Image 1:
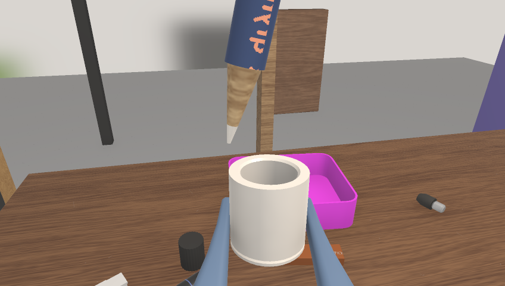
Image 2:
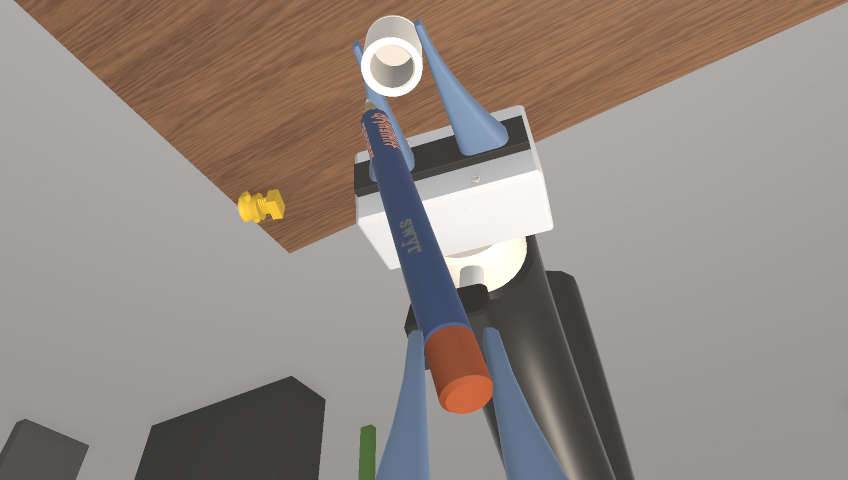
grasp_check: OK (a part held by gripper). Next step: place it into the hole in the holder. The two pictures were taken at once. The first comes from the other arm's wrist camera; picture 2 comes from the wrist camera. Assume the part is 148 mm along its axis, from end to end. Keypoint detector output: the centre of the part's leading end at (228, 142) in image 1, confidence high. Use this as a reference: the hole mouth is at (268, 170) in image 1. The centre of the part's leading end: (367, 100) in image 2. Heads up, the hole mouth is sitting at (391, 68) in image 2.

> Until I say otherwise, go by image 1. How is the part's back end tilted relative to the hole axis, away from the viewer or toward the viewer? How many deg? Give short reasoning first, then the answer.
If it were straight, the part would be seen about 69° from end-on
It's seen about 69° from end-on
Its back end leans 69 - 69 = 0°
So: 0°
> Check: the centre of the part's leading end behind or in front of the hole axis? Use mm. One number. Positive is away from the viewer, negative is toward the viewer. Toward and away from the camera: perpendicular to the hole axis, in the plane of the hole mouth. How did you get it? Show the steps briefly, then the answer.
Image 1: leading end at (228, 142), hole at (268, 170)
Image 2: leading end at (367, 100), hole at (391, 68)
Let g be the gap along the axis, d the offset away from image 1's camera, and s the offset to the right in image 1
s ≈ -11.8 mm
In image 1 it looks 7.3 mm out along the axis: 0.9 g + 0.43 d + 0.03 s = 7.3
In image 2 it looks 13.2 mm out along the axis: 0.39 g - 0.84 d - 0.38 s = 13.2
Solving: g = 11.0 mm, d = -5.3 mm
So: -5.3
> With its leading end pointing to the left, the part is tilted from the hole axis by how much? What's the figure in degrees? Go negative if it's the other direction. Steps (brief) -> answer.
Leading end at (228, 142)
30 mm back along its center line: (251, 33)
If it were straight, that would be at (226, 30)
The difference has a component of 25.3 px to the right
At about 4.01 px/mm, that's 25.3 / 4.01 = 6.3 mm
Its back end leans asin(6.3 / 30) = 12° that way, so its leading end points to the left
So: 12
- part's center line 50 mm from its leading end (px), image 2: (386, 157)
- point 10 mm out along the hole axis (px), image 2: (390, 78)
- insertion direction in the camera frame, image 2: [0.00, -0.65, 0.76]
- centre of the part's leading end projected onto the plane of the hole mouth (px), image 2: (369, 88)
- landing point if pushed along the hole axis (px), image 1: (229, 177)
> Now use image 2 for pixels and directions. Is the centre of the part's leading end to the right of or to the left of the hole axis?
left
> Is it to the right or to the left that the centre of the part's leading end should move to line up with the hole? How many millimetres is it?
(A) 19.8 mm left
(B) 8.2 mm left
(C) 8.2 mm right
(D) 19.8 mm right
C
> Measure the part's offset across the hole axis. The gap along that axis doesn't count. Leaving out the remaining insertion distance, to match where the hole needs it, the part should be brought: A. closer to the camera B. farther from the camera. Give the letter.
A
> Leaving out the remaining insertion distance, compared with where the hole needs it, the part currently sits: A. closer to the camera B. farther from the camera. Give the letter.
B
